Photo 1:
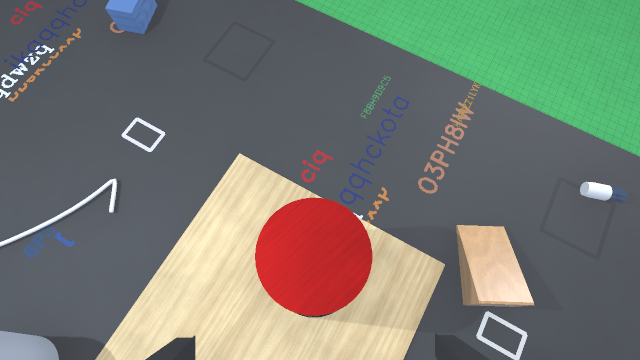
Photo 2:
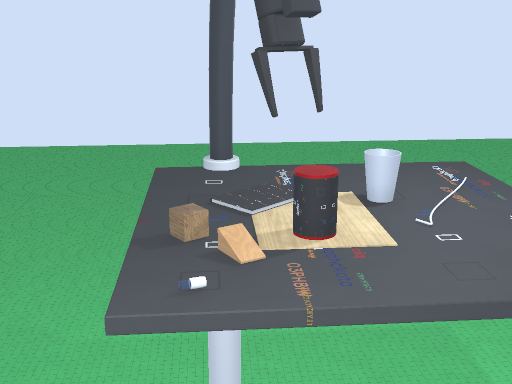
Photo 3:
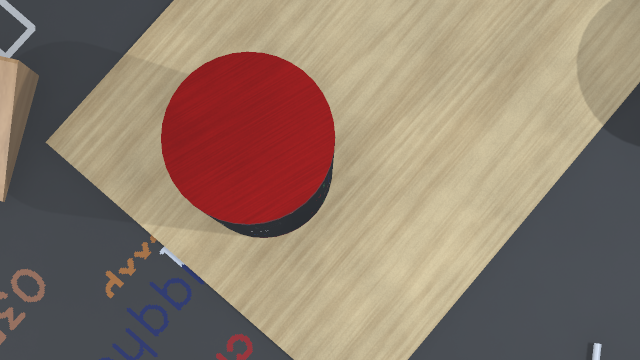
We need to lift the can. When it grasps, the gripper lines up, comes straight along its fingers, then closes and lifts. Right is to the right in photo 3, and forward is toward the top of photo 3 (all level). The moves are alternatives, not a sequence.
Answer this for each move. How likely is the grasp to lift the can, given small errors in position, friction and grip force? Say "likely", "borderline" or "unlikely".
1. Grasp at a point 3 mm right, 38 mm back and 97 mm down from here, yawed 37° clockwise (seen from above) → likely
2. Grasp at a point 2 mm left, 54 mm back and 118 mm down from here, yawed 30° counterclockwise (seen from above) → likely
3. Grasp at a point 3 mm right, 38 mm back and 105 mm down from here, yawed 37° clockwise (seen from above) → likely
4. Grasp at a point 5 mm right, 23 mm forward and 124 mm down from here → unlikely
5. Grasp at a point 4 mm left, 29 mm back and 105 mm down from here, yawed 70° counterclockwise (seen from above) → unlikely
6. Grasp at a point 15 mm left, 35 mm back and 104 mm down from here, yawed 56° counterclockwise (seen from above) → likely
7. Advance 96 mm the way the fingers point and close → borderline
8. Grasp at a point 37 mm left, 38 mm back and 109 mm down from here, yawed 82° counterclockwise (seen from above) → unlikely
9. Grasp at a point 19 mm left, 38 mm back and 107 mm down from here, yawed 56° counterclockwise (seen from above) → likely
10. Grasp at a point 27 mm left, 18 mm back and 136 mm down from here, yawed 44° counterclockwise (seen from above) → unlikely
